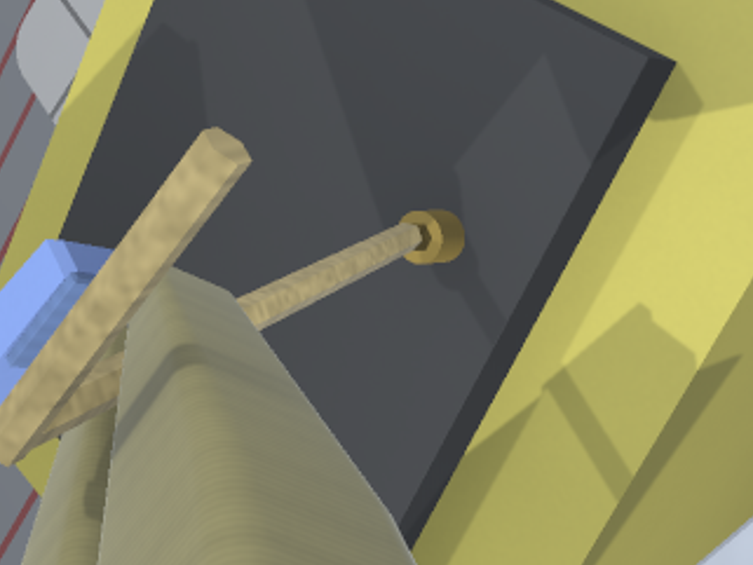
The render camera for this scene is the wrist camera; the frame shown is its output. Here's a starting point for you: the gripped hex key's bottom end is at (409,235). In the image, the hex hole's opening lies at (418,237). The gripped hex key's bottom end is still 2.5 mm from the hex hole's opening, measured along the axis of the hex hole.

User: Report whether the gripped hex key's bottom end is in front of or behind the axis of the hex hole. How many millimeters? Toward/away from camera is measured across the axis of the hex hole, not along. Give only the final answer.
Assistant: in front, 0.4 mm

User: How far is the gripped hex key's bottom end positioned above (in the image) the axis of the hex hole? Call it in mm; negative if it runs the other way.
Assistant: 0.2

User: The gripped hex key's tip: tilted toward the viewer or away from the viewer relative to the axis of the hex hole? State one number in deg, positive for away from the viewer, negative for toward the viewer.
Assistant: 11

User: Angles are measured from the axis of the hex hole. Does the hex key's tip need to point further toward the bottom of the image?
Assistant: Yes

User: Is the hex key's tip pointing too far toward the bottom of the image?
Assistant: No

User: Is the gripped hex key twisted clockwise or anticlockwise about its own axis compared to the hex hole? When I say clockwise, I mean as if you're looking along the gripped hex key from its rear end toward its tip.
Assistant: clockwise

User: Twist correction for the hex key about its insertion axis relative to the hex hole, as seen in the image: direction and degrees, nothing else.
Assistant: counterclockwise 14°
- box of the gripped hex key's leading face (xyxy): [396, 222, 422, 249]
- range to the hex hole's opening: 13.5 cm
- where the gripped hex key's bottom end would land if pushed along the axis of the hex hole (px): (421,235)
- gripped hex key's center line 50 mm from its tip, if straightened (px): (52,257)
